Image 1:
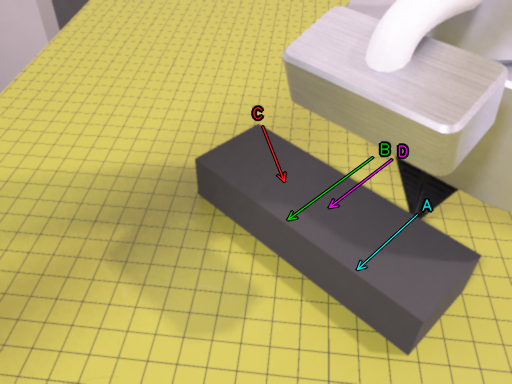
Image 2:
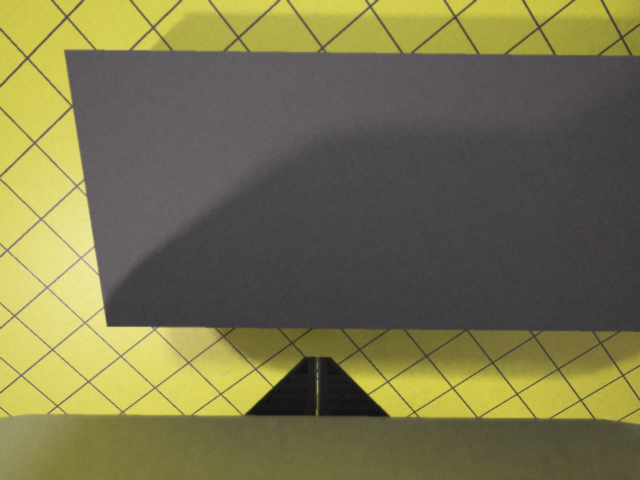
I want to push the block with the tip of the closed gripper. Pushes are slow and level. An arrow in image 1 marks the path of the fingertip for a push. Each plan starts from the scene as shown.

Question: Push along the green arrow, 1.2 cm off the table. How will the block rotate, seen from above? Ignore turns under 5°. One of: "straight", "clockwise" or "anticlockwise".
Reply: anticlockwise

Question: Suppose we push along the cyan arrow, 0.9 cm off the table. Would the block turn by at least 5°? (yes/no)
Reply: yes
